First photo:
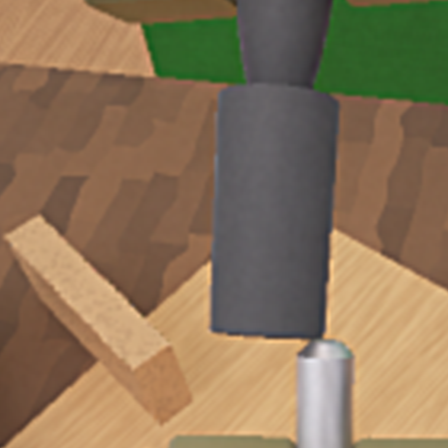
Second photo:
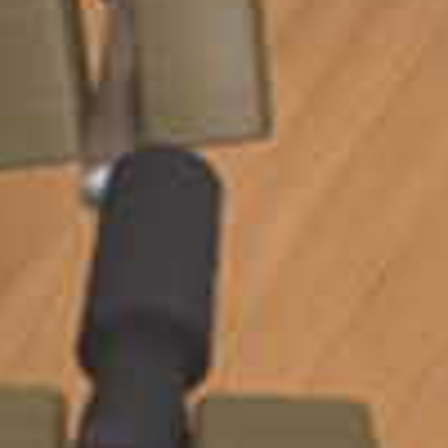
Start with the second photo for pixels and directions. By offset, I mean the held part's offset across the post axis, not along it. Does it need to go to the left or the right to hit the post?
left
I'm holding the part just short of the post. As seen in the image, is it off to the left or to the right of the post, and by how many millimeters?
To the right, 5.5 mm
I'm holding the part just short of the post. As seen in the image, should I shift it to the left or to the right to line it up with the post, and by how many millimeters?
To the left, 5.5 mm
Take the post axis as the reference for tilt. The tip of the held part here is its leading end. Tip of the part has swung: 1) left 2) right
2
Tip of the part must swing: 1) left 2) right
1
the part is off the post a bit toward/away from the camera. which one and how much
toward, 2.3 mm
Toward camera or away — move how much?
2.3 mm away from the camera.
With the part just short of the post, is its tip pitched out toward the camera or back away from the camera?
Out toward the camera
